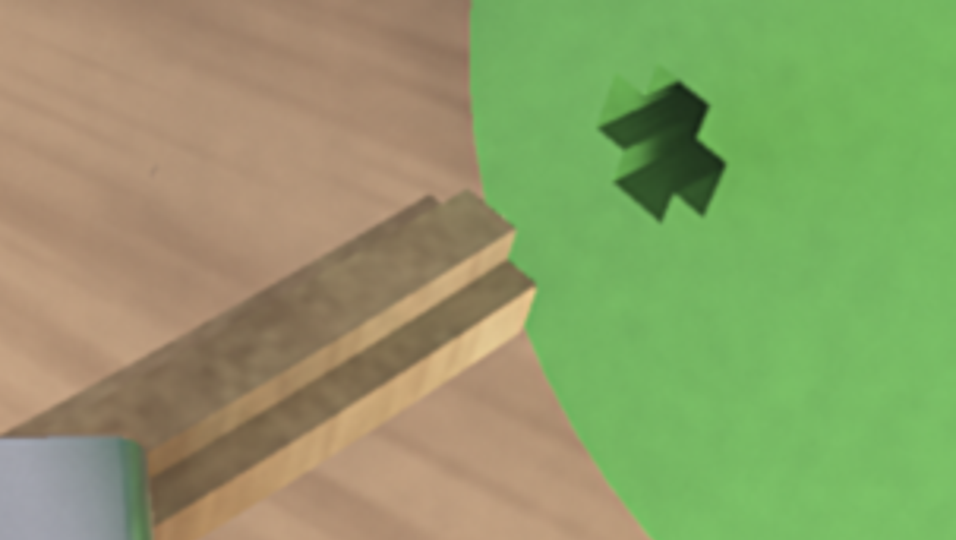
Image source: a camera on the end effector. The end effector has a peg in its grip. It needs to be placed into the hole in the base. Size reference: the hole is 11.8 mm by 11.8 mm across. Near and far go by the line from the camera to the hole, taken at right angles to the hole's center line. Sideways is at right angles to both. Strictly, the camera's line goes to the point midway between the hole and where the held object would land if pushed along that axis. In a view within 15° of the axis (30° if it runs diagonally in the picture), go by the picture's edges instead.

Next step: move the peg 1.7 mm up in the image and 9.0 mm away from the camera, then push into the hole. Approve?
No. That move goes the wrong way. Tilt the peg's rear end 5° up in the image and 2° toward the camera, pivoting on its leading end. Shift the peg 1.7 mm up in the image and 9.0 mm toward the camera. Then guide it straight in.

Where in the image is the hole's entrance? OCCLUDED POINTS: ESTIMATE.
(659, 144)

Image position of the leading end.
(481, 258)

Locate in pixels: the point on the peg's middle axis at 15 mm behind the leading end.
(337, 347)

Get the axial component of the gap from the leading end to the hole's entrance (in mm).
13.3

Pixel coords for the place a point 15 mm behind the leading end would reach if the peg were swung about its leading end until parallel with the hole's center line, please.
(333, 329)

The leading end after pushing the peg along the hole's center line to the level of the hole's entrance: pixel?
(596, 201)
